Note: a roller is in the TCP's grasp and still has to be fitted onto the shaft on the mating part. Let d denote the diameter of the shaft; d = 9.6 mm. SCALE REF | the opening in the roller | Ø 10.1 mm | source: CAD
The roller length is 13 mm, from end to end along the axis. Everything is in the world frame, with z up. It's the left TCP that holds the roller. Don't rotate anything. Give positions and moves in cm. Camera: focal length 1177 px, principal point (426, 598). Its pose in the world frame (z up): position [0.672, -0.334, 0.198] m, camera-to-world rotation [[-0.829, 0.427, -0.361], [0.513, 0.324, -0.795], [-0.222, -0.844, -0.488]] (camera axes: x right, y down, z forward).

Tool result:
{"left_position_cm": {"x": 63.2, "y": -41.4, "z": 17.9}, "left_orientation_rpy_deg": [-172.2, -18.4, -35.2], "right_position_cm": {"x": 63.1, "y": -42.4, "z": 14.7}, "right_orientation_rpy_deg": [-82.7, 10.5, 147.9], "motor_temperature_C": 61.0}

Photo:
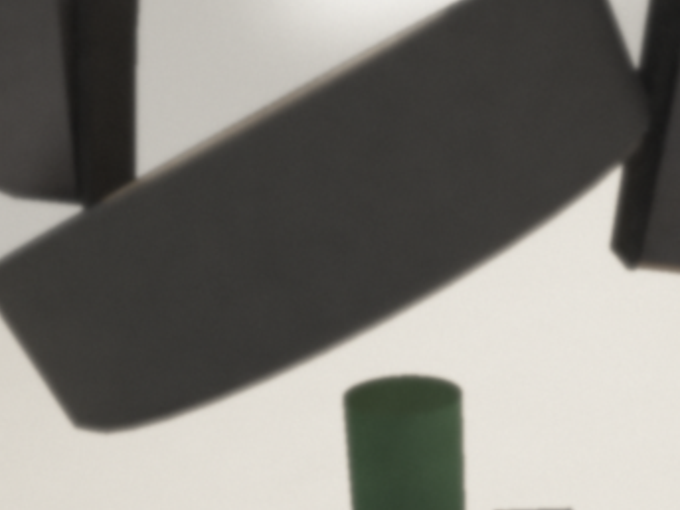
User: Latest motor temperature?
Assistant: 61.0 C

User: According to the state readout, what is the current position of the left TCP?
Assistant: {"x": 63.2, "y": -41.4, "z": 17.9}

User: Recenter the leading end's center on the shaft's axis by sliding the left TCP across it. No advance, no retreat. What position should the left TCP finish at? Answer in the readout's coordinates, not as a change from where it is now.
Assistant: {"x": 63.0, "y": -41.1, "z": 17.8}

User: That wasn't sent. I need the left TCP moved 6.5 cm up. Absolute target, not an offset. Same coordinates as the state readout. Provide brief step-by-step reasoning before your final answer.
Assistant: Now at {"x": 63.2, "y": -41.4, "z": 17.9}
Move by {"x": 0.0, "y": 0.0, "z": 6.5}
x: 63.2 + 0.0 = 63.2
y: -41.4 + 0.0 = -41.4
z: 17.9 + 6.5 = 24.4
So: {"x": 63.2, "y": -41.4, "z": 24.4}
